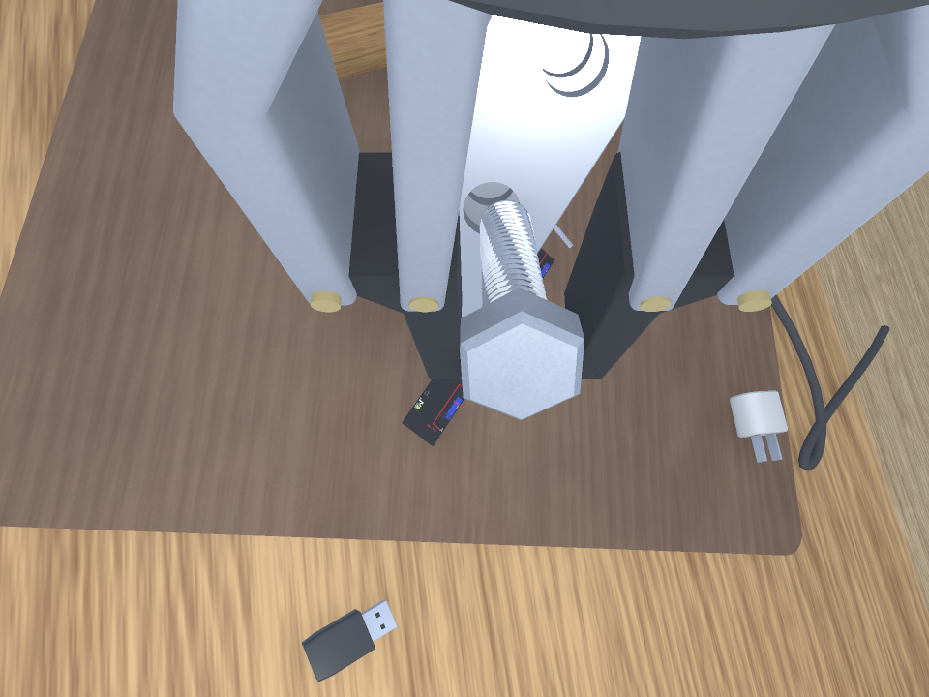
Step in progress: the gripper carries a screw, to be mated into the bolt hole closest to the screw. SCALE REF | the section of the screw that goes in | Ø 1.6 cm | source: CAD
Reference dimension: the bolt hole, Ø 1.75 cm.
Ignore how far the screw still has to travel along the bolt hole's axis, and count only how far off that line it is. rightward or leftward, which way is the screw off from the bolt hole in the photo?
rightward

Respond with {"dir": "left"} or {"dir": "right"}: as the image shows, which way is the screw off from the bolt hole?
{"dir": "right"}

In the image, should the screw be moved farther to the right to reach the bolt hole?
No

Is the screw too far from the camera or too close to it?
Too far from the camera, by 4.4 mm.
